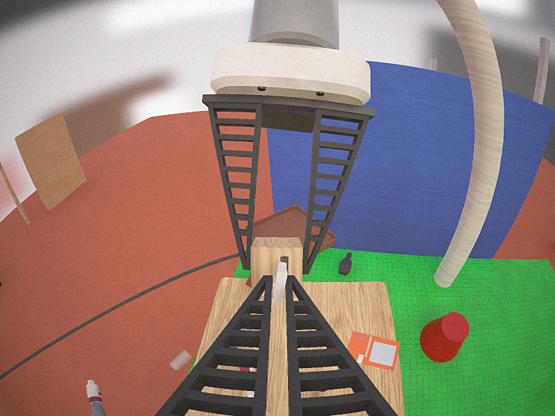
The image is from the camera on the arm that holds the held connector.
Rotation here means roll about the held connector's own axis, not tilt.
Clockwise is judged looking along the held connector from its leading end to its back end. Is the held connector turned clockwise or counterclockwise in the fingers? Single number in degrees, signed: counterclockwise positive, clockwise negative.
10
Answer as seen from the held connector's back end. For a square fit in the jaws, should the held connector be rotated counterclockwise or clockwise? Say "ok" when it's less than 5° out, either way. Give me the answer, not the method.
counterclockwise
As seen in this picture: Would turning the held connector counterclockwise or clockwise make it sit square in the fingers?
counterclockwise
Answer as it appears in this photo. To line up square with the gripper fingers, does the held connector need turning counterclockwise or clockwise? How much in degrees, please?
10° counterclockwise
